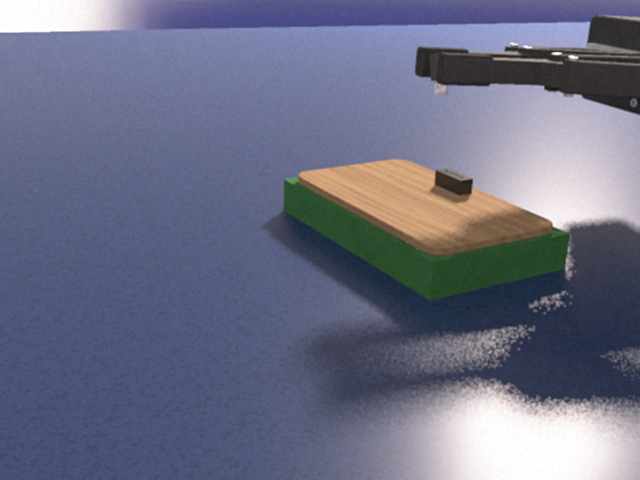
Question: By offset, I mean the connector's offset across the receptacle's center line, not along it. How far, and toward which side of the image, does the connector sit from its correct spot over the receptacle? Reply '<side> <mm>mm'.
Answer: left 9.4mm

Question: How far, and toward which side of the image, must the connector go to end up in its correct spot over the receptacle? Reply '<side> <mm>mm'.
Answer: right 9.4mm

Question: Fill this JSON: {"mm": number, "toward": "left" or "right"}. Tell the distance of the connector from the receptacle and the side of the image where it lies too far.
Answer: {"mm": 9.4, "toward": "left"}

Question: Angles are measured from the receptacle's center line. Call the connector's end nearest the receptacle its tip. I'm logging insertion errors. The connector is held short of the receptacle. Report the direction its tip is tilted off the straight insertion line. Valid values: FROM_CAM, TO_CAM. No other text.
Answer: TO_CAM

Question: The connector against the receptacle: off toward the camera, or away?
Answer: toward the camera

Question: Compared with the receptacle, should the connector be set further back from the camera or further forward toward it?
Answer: Further back

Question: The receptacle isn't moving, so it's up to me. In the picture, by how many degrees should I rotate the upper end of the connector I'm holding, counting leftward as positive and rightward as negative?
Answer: -8°

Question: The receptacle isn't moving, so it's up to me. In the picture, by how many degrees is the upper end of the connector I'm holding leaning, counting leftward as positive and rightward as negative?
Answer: 8°
